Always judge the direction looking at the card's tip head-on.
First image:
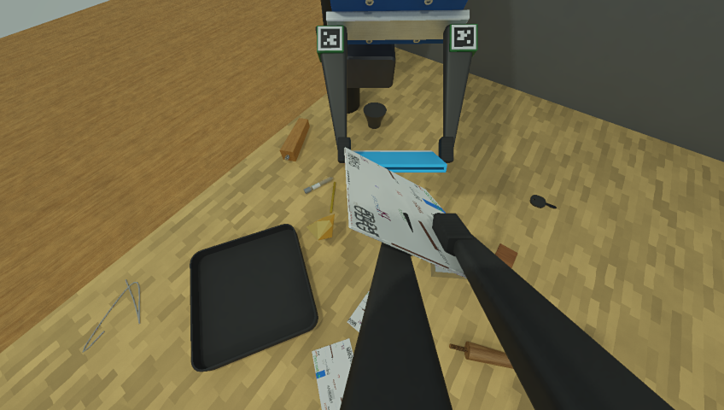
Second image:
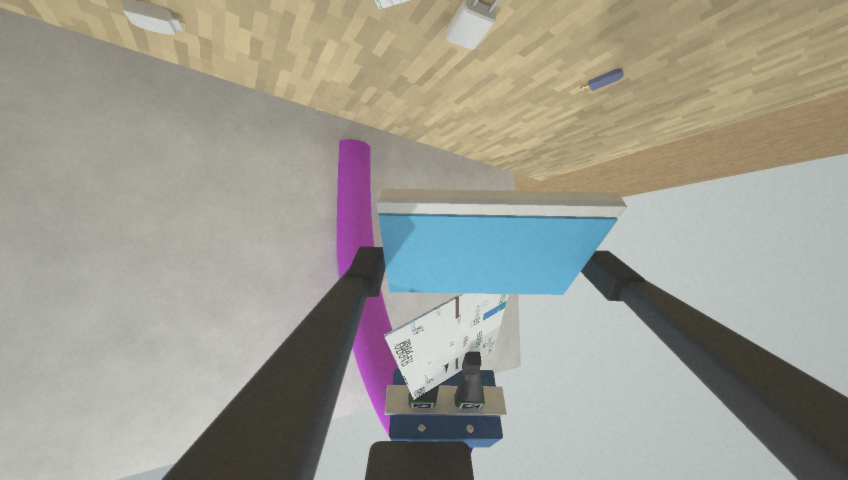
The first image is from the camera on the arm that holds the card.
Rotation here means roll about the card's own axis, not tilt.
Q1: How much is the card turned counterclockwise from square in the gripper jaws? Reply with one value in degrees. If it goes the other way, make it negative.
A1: 29
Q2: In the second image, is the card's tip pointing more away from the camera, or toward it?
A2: Toward
